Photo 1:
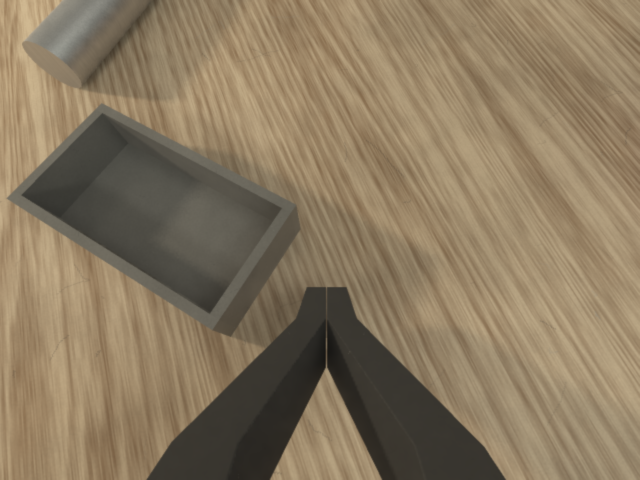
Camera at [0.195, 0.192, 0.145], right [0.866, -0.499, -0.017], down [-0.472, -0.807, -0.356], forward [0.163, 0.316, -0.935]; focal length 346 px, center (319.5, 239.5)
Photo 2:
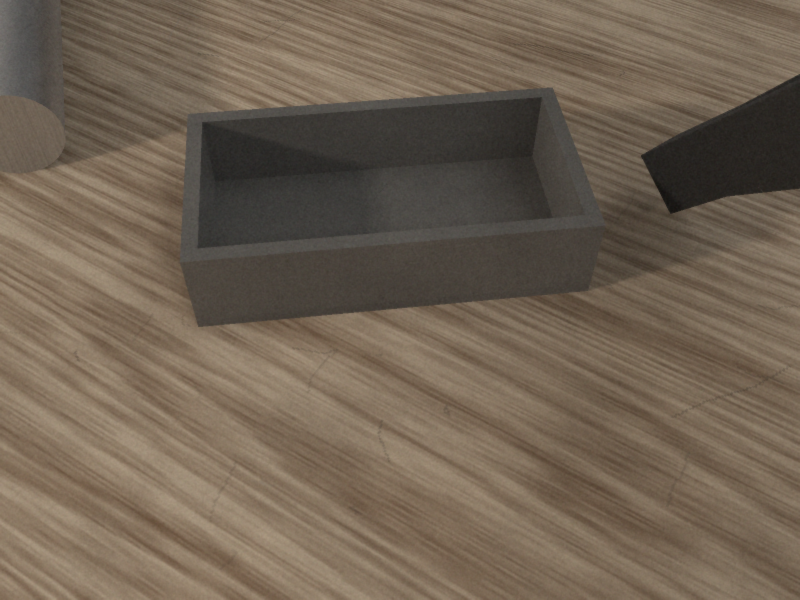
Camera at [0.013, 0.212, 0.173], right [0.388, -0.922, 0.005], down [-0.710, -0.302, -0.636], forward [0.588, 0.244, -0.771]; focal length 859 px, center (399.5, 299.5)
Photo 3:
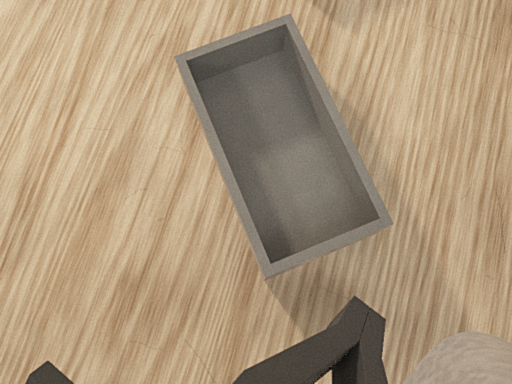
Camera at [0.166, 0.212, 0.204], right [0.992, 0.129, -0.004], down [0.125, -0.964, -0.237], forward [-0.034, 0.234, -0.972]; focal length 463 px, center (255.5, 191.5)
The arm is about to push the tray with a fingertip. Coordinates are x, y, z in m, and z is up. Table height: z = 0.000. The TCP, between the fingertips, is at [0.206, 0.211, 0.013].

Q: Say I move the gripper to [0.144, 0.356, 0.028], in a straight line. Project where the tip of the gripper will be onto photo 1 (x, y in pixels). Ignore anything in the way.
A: [38, 88]

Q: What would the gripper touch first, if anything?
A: The tray
